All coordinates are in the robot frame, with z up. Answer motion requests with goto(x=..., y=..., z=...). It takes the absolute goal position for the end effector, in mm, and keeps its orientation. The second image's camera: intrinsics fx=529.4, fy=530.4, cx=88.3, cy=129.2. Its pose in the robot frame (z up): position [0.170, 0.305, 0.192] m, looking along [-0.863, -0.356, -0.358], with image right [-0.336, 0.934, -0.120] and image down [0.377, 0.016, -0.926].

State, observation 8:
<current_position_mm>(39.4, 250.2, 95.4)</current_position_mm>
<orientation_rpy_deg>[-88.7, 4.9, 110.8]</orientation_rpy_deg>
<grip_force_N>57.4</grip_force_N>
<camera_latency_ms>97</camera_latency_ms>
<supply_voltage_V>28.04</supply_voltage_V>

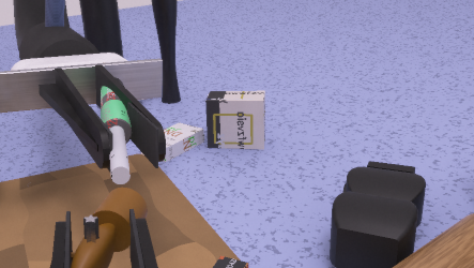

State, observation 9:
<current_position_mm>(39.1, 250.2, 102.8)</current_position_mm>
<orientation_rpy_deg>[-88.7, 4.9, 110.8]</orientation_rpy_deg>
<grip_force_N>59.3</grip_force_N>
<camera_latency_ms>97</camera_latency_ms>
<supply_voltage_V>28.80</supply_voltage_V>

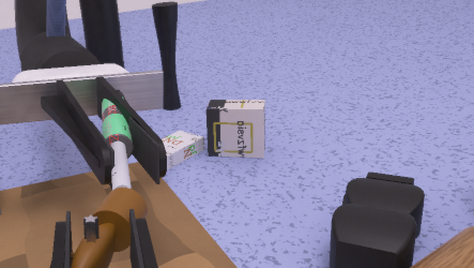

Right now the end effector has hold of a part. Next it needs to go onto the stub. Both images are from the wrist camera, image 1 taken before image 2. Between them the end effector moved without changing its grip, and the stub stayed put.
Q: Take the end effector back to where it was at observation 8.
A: goto(x=39.4, y=250.2, z=95.4)
